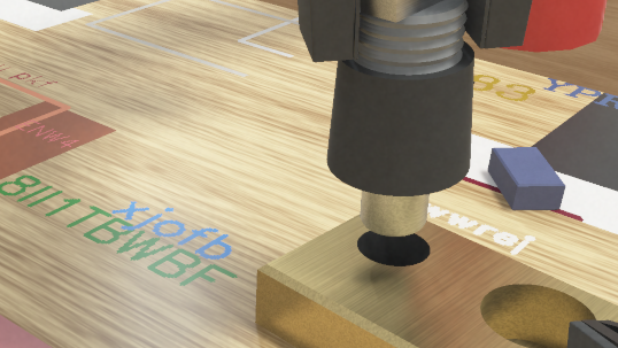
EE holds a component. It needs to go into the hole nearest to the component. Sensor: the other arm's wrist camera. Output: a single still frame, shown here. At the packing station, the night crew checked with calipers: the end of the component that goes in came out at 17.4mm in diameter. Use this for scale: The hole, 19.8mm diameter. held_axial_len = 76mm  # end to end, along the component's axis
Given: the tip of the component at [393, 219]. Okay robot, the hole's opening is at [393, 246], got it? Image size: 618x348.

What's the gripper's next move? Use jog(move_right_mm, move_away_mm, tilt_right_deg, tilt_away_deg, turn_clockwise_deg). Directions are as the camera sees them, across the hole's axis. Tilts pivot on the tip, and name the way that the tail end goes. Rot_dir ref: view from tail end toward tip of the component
jog(1.1, 1.7, 3, 3, 0)

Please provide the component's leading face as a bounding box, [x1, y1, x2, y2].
[361, 202, 424, 236]

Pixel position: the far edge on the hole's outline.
[396, 228]

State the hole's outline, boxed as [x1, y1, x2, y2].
[357, 228, 430, 266]

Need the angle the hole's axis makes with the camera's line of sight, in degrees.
59°

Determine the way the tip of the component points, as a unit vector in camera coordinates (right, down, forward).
[0.04, 0.79, 0.62]

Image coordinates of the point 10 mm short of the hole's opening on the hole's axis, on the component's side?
[398, 214]

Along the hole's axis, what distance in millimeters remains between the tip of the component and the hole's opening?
9.3 mm

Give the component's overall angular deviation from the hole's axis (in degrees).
4°
